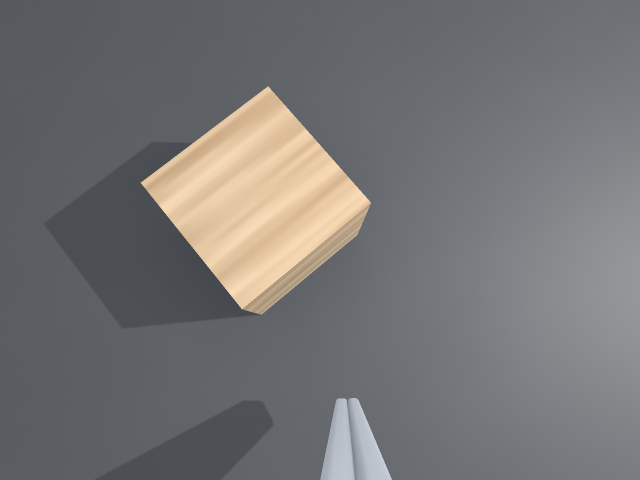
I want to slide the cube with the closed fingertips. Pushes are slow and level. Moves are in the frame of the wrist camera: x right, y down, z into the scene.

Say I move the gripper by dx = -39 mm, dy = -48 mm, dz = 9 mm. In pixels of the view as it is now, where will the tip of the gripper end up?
[234, 266]

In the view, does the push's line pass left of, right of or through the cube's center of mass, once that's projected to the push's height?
Left of it

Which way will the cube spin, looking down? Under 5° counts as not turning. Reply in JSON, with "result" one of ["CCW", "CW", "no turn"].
{"result": "CW"}

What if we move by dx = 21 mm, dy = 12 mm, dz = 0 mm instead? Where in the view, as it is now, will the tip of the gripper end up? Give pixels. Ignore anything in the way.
[409, 445]

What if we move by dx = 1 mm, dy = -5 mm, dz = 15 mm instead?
[347, 381]

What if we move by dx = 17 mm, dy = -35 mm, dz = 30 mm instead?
[385, 296]
